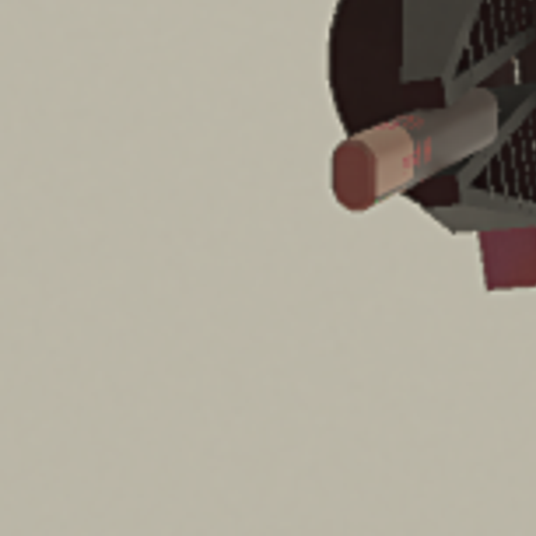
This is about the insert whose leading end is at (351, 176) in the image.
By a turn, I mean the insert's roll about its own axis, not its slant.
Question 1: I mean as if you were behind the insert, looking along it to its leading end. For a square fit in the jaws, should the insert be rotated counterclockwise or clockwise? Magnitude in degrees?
Clockwise, 11°
